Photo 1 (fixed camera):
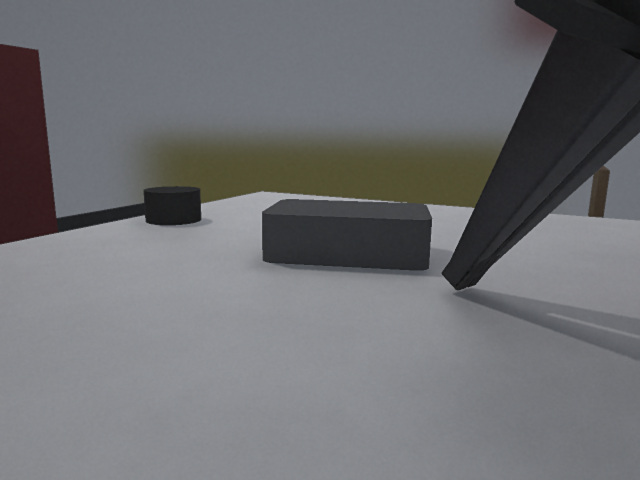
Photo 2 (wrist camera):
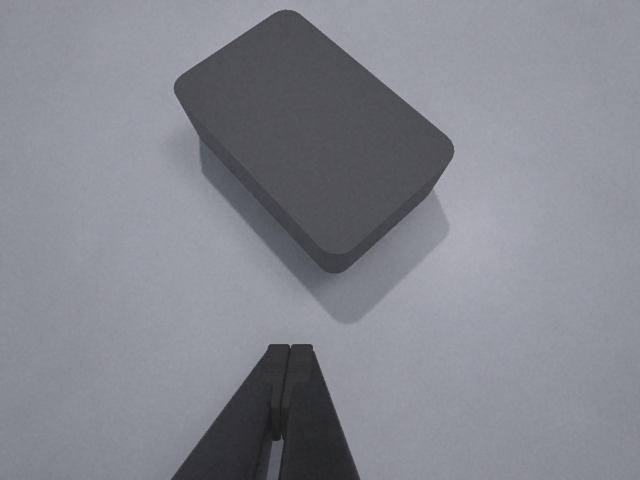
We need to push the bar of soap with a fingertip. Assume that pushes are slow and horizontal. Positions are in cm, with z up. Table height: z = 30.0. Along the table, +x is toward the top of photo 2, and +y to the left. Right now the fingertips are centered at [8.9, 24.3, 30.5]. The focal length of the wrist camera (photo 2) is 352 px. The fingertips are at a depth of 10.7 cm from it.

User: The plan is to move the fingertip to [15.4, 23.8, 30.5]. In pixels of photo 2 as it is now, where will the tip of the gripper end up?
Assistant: [309, 167]

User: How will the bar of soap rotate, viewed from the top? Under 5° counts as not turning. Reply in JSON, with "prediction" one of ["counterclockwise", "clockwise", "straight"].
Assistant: {"prediction": "counterclockwise"}

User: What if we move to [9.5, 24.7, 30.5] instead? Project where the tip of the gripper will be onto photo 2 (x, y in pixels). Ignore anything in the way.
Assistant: [277, 335]
